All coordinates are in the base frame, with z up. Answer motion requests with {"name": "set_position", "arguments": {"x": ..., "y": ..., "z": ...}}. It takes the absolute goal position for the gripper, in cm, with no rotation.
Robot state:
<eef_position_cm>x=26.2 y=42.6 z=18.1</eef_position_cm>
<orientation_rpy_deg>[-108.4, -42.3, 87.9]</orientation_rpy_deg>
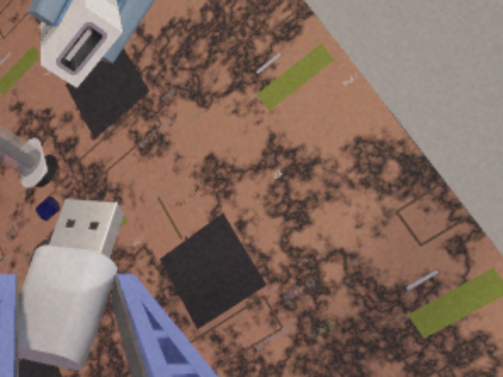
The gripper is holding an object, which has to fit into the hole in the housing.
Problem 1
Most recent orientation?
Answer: [-108.4, -42.3, 87.9]
